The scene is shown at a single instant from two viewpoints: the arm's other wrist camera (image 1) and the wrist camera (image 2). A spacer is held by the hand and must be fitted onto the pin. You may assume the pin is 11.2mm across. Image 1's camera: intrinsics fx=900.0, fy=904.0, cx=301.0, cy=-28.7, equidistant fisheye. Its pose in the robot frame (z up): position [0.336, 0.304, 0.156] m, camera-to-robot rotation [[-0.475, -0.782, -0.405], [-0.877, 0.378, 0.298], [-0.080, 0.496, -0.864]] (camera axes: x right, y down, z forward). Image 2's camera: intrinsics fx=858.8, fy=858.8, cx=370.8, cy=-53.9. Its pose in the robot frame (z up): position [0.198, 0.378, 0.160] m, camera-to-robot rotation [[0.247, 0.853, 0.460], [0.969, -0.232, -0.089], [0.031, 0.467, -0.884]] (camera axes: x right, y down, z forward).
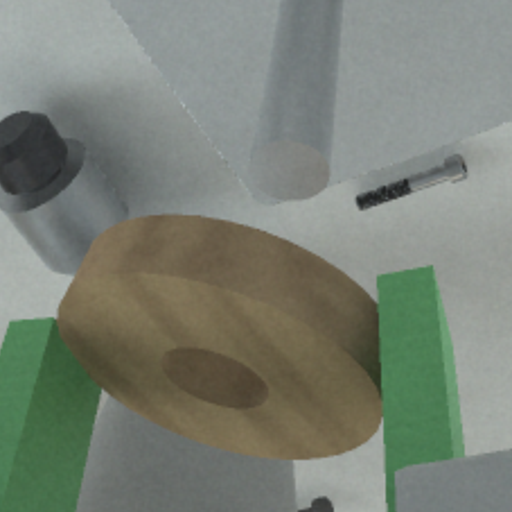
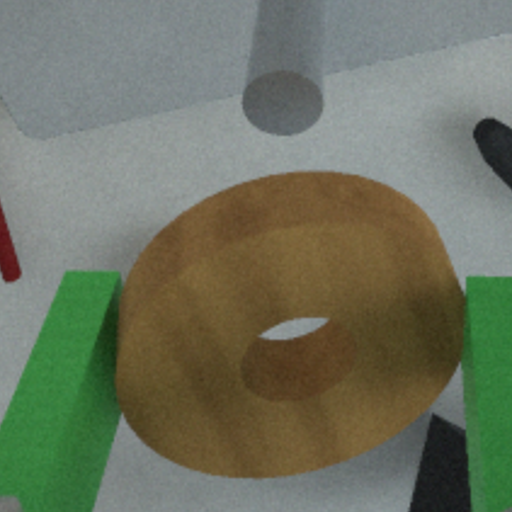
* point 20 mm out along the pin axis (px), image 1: (274, 283)
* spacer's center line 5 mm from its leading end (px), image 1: (222, 357)
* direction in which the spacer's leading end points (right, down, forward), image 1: [0.25, -0.55, 0.80]
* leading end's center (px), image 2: (289, 300)
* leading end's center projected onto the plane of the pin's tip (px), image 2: (300, 127)
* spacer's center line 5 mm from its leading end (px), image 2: (295, 337)
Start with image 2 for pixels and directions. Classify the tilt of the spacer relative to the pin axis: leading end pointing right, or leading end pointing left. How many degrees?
10.6 deg left
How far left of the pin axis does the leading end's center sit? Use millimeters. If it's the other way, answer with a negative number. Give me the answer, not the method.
-2.7
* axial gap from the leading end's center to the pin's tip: 28.9 mm
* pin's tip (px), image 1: (289, 171)
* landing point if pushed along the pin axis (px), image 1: (265, 151)
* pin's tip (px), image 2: (282, 104)
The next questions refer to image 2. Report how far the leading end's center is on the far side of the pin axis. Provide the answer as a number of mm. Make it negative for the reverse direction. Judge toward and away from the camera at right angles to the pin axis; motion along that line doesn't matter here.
3.9
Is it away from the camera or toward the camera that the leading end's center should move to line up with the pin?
toward
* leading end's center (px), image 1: (236, 321)
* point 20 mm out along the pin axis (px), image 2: (272, 212)
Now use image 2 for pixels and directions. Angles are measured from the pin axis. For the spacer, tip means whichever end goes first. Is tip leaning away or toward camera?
away
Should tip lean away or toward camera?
toward
